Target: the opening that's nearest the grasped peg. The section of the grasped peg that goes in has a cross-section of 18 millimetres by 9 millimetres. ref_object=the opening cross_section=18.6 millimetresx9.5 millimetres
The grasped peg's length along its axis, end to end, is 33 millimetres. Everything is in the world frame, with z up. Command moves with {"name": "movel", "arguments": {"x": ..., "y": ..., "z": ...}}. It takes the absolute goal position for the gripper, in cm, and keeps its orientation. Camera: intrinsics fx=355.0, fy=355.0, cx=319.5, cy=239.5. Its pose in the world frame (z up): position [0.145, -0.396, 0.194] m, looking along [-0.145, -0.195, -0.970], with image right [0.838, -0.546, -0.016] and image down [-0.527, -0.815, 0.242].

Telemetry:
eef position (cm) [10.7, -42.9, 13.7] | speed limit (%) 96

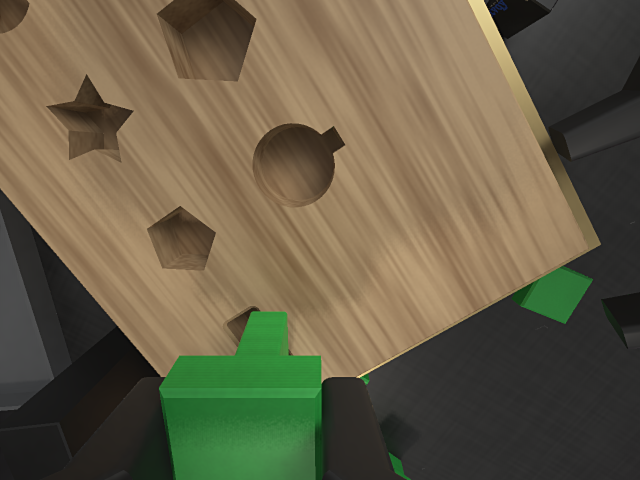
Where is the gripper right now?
[10.7, -42.9, 13.7]
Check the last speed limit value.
96%
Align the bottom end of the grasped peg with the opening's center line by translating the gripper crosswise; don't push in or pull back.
{"name": "movel", "arguments": {"x": 10.2, "y": -42.9, "z": 13.7}}
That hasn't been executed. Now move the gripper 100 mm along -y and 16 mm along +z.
{"name": "movel", "arguments": {"x": 10.7, "y": -52.9, "z": 15.3}}
